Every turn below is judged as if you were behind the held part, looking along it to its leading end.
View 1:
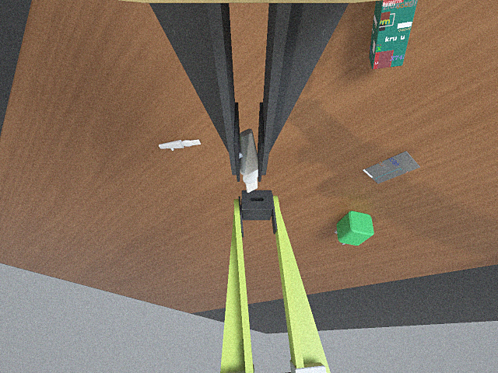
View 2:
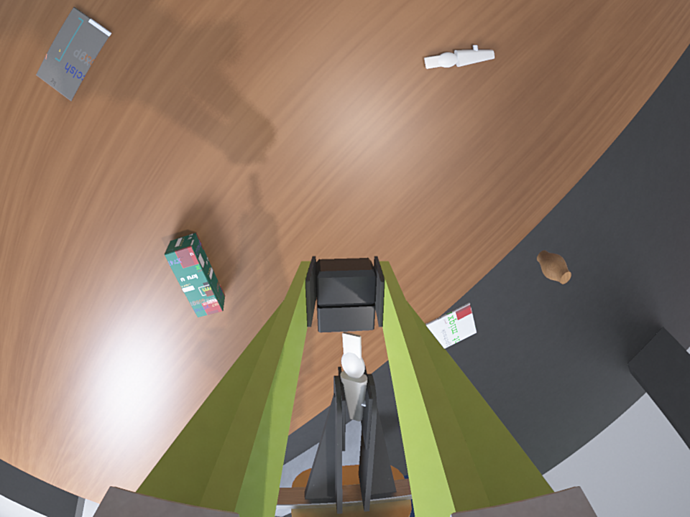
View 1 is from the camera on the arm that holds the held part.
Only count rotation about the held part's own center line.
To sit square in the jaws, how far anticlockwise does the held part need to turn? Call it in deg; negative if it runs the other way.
-29
